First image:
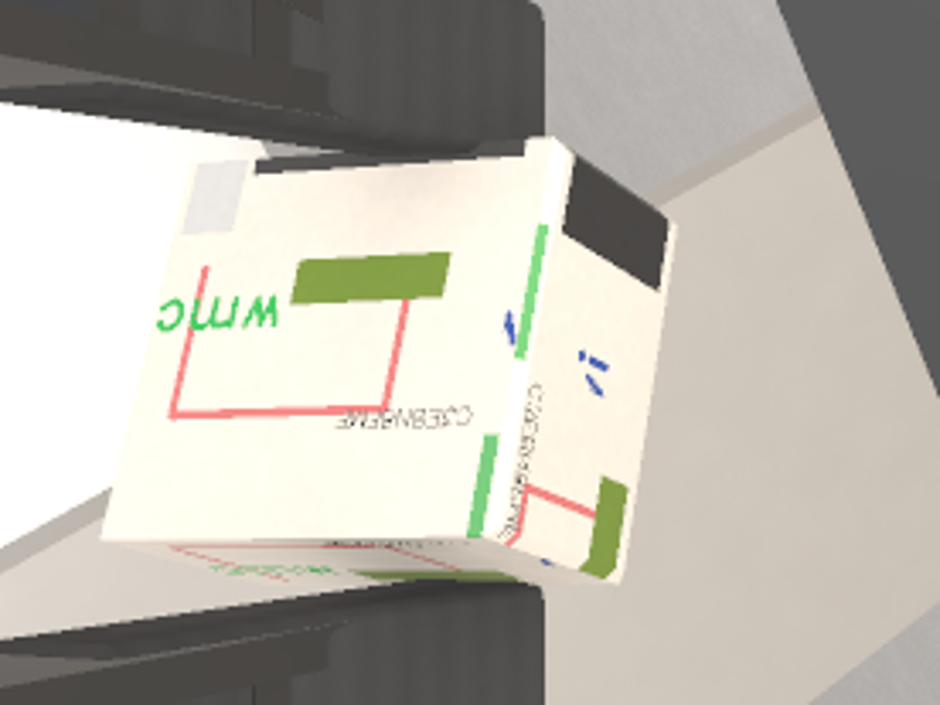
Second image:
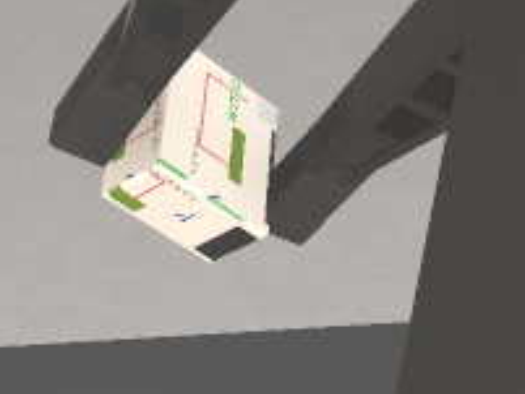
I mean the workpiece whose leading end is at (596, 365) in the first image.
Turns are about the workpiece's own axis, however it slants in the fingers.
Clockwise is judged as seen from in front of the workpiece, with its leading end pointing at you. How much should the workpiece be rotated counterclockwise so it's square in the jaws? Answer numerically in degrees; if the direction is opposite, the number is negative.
17.7
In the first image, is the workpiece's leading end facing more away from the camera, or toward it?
Toward
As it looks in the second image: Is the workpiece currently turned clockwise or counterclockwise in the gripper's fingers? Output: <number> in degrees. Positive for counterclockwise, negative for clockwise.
-17.7
